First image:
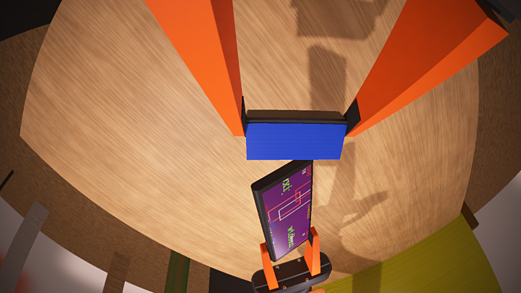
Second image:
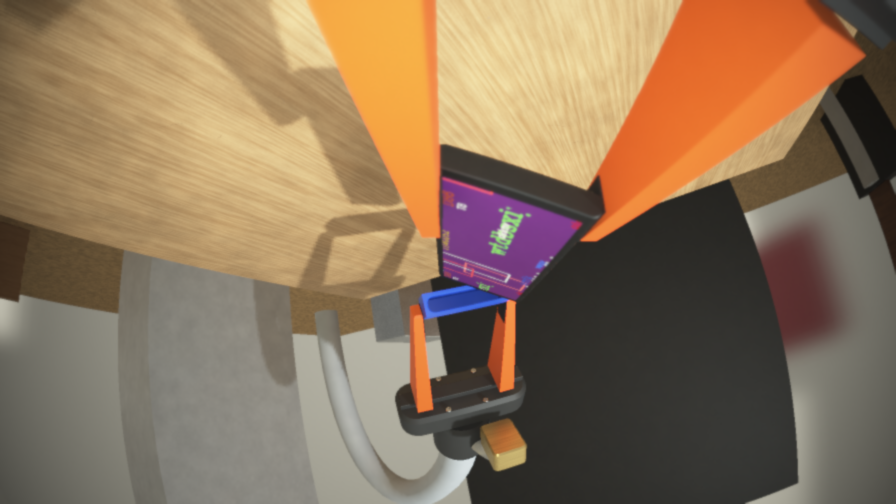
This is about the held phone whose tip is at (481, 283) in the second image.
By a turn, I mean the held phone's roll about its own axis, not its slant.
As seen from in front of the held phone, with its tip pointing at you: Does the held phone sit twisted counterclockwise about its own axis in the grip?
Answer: Yes
